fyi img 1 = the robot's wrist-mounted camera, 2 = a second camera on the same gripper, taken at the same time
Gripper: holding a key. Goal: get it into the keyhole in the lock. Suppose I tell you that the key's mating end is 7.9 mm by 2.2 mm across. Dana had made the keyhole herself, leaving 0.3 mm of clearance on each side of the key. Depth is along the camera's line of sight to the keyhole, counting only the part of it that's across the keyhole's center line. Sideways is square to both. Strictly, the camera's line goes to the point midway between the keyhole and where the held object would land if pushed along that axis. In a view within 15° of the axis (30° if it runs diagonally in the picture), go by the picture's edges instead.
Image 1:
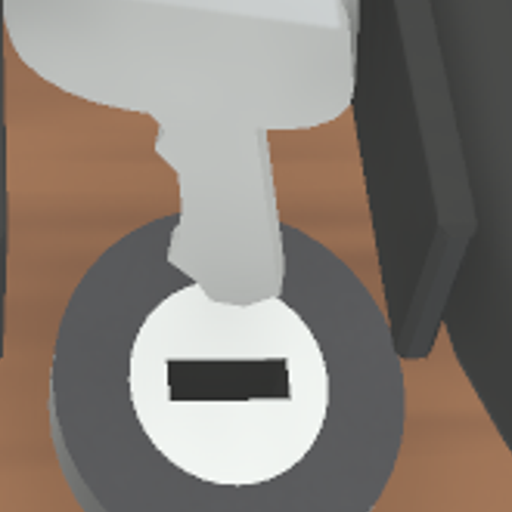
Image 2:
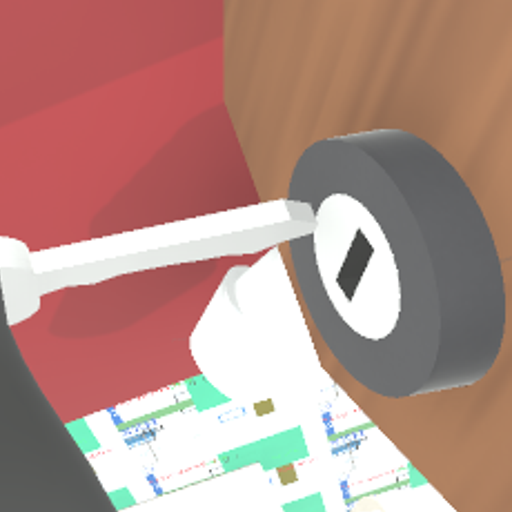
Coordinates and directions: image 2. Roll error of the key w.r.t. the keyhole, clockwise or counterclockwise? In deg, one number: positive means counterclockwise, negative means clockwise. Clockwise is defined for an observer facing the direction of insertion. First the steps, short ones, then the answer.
Across its tip, its midline runs from (307, 208) to (316, 228)
Matched to the keyhole, that would run from (307, 209) to (316, 226)
So it's rolled about 15° clockwise
Answer: -15

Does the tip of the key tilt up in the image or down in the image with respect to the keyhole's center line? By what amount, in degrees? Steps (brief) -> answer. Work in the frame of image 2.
Tip at (311, 218)
20 mm back along its center line: (110, 260)
If it were straight, that would be at (116, 252)
The difference has a component of 6.1 px down in the image
At about 10.23 px/mm, that's 6.1 / 10.23 = 0.6 mm
Its back end leans asin(0.6 / 20) = 2° that way, so its tip points up in the image
Answer: 2° up

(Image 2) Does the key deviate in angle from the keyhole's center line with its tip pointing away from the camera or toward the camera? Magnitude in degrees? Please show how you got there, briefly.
If it were straight, the key would be seen about 63° from end-on
It's seen about 75° from end-on
Its back end leans 75 - 63 = 12° away from the camera, so its tip points toward the camera
Answer: 12° toward

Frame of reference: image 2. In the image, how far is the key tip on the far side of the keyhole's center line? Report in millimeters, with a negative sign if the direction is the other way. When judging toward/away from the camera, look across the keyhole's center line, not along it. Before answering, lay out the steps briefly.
Image 2: tip at (311, 218), keyhole at (354, 265)
Image 1: tip at (229, 289), keyhole at (228, 379)
Let g be the gap along the axis, d the offset away from image 2's camera, and s the offset downward in image 2
s ≈ -5.2 mm
In image 2 it looks 2.5 mm out along the axis: 0.88 g + 0.47 d + 0.01 s = 2.5
In image 1 it looks -2.0 mm across the axis (right is positive): -0.99 d - 0.16 s = -2.0
Solving: g = 1.4 mm, d = 2.9 mm
Answer: +2.9

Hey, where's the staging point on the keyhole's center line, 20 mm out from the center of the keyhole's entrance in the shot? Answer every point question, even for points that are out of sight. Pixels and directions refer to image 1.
(264, 278)

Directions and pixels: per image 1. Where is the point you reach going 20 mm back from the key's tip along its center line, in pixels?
(204, 155)

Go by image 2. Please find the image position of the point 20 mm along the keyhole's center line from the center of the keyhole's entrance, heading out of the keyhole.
(151, 301)

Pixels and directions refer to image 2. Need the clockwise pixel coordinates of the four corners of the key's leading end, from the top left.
(309, 203), (318, 223), (314, 232), (305, 212)

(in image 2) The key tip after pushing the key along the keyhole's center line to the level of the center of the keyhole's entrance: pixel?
(325, 215)

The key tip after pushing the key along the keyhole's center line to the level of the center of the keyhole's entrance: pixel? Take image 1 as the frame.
(227, 295)
